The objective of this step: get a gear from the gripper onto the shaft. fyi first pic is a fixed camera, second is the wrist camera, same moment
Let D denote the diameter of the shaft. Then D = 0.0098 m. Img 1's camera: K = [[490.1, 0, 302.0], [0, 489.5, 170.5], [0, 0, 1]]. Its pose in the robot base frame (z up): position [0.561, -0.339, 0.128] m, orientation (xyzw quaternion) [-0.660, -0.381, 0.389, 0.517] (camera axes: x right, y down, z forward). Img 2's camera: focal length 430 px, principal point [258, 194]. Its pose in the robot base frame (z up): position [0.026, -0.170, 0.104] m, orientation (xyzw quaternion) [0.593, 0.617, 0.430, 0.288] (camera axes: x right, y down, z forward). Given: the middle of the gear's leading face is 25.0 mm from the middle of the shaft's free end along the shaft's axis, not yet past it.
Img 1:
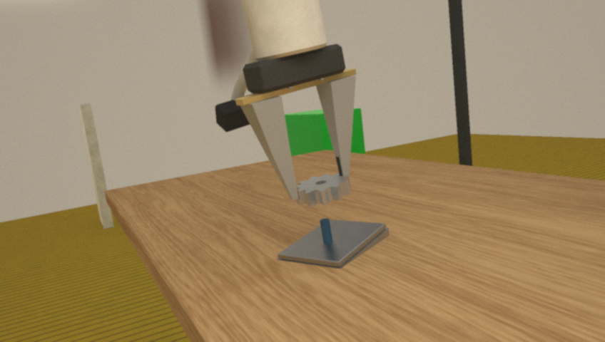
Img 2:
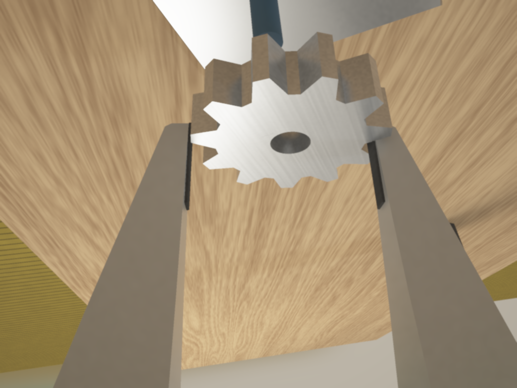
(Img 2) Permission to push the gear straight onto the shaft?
No. Swing the gear's back end 3 degrees right, pivoting on its leading end. Shift the gear 4 mm left. Then push it straight on.
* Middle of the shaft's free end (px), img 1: [324, 220]
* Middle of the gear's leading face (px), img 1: [323, 195]
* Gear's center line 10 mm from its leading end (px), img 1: [321, 186]
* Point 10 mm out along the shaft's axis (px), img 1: [322, 210]
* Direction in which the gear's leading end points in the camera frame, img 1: [0.21, 0.94, 0.26]
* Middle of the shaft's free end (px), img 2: [268, 43]
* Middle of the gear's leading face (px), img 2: [287, 103]
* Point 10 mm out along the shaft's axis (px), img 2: [271, 66]
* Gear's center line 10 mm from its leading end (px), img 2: [289, 131]
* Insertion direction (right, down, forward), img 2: [-0.07, -0.89, 0.44]
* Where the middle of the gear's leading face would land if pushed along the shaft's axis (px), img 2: [279, 43]
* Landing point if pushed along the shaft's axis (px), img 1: [327, 218]

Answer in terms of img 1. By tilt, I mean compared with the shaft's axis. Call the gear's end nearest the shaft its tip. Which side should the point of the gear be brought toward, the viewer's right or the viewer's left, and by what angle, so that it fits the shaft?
The viewer's left, 2°

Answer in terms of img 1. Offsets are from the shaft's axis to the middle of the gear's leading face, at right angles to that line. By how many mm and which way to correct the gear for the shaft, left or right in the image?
3 mm left

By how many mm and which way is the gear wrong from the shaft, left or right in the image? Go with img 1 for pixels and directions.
3 mm right
